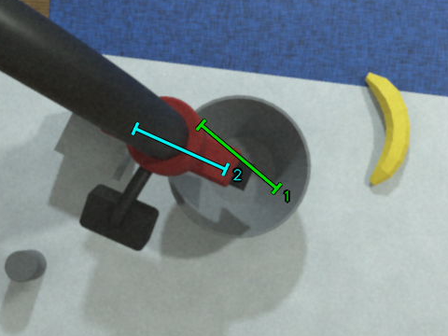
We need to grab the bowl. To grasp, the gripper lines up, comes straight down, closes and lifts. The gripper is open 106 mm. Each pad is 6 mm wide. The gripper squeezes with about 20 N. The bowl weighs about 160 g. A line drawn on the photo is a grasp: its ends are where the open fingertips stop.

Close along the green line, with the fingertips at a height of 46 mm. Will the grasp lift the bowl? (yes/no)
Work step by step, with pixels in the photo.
Open fingertips: (201, 124) and (276, 188)
Way in: a finger hits the bowl at (196, 113).
Answer: no
